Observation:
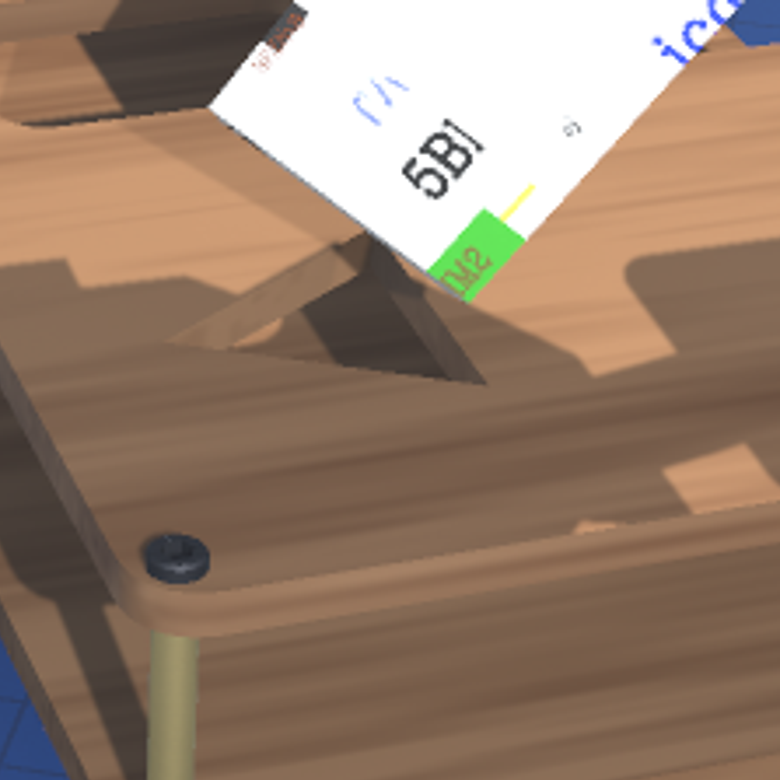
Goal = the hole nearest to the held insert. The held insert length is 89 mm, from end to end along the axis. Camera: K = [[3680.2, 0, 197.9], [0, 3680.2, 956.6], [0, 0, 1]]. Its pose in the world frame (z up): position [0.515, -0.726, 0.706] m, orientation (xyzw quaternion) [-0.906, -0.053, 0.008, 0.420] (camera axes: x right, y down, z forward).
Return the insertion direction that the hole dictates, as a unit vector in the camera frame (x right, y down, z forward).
[-0.03, 0.76, 0.65]
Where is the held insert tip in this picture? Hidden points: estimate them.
(353, 168)
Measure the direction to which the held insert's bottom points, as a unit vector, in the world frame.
[-0.53, 0.09, -0.84]
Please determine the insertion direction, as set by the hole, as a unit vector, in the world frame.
[0.00, 0.00, -1.00]
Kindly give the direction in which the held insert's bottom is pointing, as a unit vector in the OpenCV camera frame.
[-0.55, 0.54, 0.64]
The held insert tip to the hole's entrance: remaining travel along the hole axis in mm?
18.2 mm
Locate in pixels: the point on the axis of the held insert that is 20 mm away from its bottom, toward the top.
(462, 39)
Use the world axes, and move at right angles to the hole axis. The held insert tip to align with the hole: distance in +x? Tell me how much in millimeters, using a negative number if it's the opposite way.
-0.2
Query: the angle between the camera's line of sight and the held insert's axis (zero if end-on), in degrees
60°
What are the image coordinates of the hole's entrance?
(341, 316)
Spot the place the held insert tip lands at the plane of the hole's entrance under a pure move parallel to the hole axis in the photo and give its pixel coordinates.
(343, 315)
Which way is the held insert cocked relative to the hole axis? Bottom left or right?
left
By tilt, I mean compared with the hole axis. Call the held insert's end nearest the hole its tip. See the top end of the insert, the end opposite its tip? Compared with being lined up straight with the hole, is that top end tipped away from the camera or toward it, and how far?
Toward the camera, 7 degrees.
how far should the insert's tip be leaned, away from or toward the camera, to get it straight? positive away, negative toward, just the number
-7°
